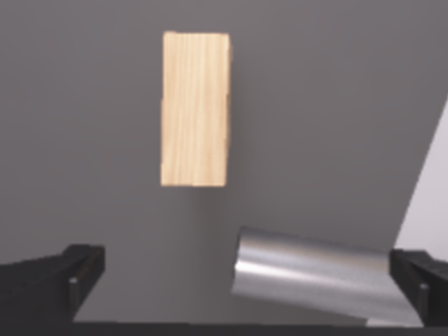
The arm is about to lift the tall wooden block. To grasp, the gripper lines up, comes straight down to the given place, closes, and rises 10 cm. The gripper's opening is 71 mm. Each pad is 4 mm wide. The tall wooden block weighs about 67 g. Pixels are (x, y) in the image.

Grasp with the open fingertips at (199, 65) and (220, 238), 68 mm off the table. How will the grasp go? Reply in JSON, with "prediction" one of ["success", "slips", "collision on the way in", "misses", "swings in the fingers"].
{"prediction": "collision on the way in"}
